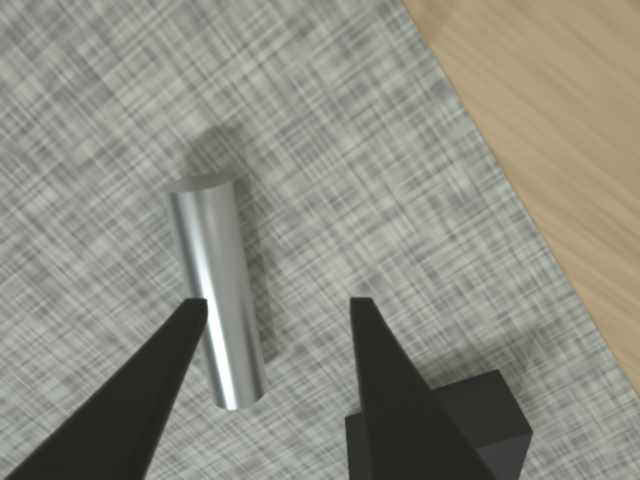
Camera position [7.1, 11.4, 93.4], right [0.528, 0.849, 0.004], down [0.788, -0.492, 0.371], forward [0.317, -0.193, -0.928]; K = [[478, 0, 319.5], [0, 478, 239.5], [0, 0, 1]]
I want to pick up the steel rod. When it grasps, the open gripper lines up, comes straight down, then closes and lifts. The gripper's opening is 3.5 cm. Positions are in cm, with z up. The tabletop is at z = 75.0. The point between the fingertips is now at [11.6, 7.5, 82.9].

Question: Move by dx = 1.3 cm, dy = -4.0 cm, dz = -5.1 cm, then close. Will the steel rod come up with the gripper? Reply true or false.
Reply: false

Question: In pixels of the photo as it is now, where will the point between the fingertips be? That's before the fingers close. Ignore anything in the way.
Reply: [219, 314]

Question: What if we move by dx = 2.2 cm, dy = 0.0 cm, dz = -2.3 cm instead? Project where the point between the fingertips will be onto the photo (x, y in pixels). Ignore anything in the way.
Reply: [323, 321]

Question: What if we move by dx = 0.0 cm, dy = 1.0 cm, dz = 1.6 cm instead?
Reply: [311, 321]

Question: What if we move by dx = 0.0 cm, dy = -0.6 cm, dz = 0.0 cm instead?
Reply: [258, 316]

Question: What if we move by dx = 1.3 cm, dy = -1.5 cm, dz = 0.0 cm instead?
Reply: [260, 370]

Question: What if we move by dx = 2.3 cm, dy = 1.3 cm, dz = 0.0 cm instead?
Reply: [371, 349]

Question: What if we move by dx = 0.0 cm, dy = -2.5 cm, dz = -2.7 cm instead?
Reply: [218, 300]
